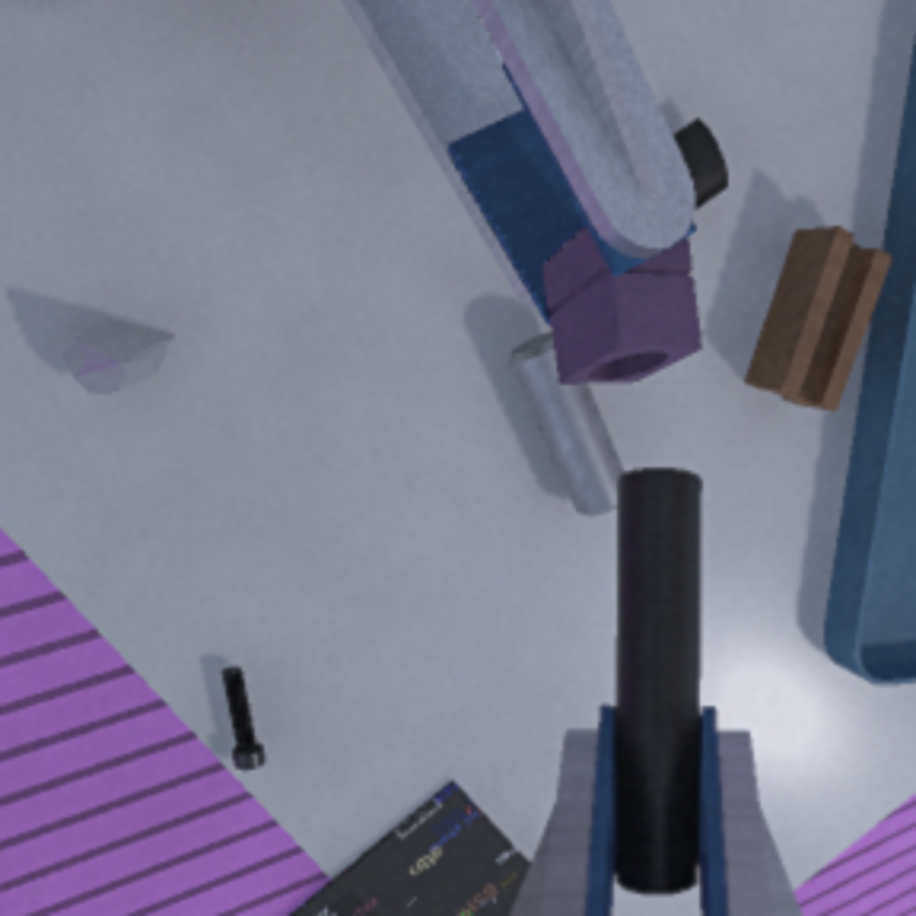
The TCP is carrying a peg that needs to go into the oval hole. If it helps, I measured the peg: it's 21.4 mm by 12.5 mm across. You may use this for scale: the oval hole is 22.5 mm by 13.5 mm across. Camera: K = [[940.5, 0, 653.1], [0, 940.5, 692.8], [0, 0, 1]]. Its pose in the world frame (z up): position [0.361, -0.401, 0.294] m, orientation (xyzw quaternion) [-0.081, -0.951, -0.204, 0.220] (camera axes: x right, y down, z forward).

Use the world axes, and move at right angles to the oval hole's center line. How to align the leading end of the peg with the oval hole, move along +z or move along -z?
-z

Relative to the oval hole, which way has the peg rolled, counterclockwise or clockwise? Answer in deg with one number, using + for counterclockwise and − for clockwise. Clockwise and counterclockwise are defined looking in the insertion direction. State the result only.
30

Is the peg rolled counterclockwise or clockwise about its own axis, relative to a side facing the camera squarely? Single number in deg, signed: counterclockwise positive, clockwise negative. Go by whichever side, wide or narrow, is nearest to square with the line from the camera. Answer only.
0

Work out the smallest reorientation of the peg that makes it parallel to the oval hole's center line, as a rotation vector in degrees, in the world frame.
[-1, -3, 9]

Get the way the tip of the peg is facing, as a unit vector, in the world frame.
[-0.23, -0.92, -0.32]

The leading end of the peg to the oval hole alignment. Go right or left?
Left

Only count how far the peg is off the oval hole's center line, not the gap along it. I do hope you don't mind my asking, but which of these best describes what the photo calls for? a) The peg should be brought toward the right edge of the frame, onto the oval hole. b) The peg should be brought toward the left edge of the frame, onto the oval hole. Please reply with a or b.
b

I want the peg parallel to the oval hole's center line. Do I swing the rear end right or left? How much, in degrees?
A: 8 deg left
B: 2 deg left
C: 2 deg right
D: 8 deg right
D

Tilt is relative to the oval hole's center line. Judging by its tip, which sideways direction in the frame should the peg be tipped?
Left

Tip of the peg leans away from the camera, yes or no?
Yes

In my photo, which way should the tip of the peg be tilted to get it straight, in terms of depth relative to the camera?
Toward the camera

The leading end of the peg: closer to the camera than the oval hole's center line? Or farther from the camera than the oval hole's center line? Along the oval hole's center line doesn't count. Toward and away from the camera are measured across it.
Closer

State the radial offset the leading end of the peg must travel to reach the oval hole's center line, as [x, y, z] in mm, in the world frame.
[-18.4, 15.1, -43.6]
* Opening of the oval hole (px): [628, 366]
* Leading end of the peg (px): [659, 481]
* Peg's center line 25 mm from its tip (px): [658, 652]
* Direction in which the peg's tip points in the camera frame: [0.01, -1.00, -0.04]
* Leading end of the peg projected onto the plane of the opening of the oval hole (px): [634, 290]
